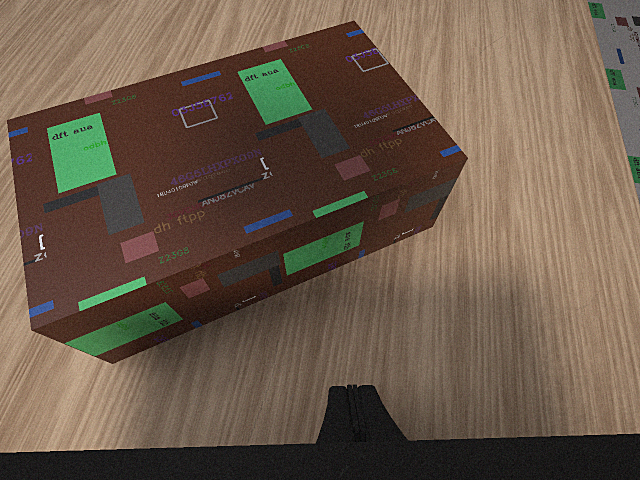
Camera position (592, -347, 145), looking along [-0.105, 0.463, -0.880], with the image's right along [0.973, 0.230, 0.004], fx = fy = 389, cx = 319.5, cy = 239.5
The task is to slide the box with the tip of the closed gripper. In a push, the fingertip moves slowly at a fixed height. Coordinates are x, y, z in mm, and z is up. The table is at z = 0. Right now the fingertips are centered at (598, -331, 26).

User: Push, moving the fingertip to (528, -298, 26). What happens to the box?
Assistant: It slides, and turns clockwise by about 20° (seen from above).

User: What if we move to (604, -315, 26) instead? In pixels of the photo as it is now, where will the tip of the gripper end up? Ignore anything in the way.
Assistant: (381, 345)

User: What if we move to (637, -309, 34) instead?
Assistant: (505, 343)

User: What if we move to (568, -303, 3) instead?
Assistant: (283, 307)
